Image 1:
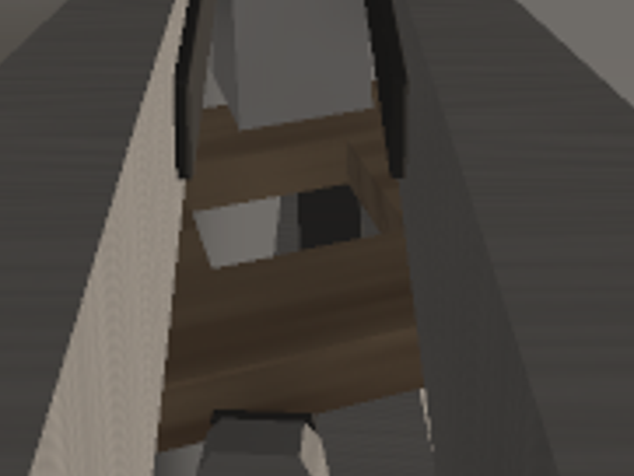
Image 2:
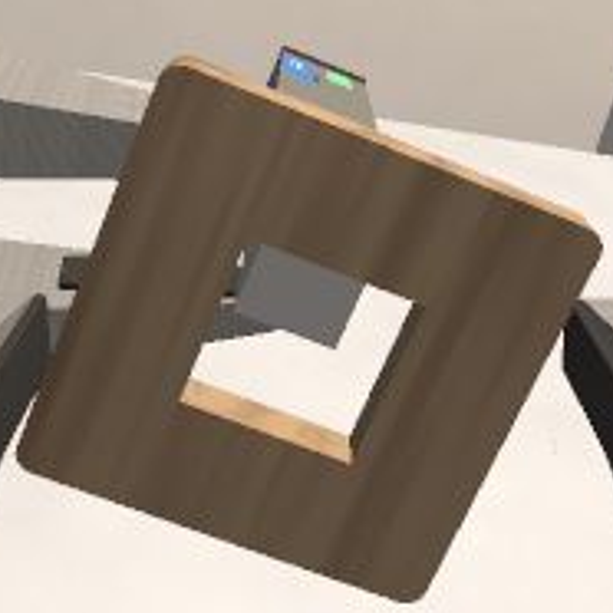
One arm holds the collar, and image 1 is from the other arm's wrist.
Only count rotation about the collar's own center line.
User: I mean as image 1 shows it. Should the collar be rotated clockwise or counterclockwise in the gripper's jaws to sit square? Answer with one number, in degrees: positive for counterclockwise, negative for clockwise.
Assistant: -22

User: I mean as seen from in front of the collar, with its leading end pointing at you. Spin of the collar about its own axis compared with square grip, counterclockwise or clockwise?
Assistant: counterclockwise

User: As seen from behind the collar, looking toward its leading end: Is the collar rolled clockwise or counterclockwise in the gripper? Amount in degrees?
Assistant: clockwise, 22°
